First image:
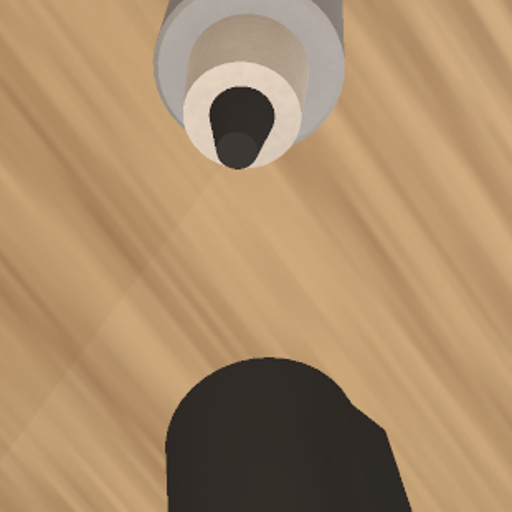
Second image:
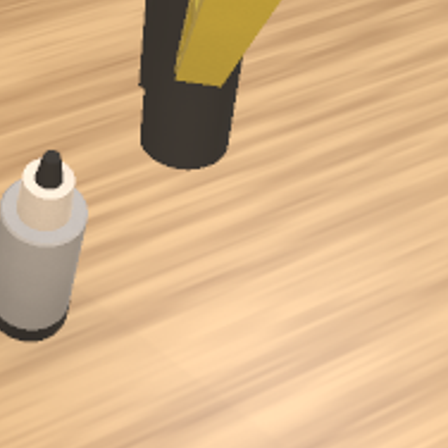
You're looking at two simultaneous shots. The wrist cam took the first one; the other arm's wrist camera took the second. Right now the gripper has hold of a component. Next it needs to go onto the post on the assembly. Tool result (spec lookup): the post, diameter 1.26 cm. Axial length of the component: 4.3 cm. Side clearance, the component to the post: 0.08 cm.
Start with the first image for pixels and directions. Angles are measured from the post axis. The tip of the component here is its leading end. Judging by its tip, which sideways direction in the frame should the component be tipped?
Right
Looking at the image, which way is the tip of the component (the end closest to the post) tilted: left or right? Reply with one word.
left
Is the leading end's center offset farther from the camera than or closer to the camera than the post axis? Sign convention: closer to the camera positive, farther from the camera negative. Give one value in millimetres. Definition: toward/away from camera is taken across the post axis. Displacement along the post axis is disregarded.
-26
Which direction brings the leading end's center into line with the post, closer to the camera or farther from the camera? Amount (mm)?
closer, 26 mm
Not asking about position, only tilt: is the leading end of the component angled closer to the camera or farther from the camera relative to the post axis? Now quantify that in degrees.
farther, 7°
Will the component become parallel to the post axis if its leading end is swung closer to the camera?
yes
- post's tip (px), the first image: [237, 150]
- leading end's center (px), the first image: [262, 442]
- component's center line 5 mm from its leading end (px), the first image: [267, 473]
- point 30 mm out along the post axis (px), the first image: [209, 348]
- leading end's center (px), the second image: [183, 141]
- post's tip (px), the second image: [52, 156]
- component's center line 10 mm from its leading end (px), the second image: [188, 103]
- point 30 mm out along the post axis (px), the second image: [68, 55]
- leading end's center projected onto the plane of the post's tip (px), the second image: [176, 165]
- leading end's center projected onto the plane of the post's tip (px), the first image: [266, 388]
